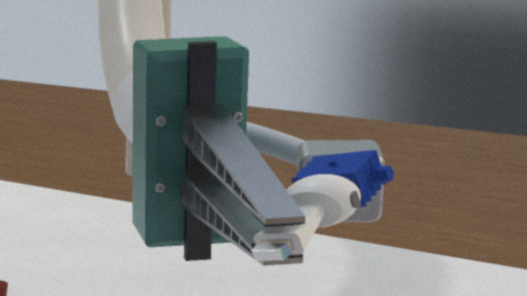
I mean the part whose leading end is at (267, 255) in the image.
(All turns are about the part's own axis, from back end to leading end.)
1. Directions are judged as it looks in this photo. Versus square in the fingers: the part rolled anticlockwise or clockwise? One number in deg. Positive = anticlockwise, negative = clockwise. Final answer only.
16

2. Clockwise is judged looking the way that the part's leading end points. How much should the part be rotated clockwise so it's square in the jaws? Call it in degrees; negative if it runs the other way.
-16
